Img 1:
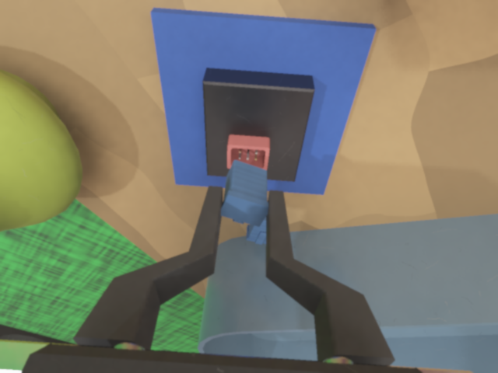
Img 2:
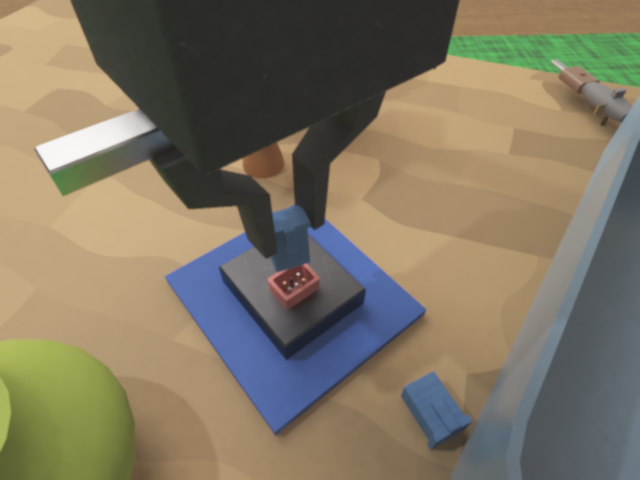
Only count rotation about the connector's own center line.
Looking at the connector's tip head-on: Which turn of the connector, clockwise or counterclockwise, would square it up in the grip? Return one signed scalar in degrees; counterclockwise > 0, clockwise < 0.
-18
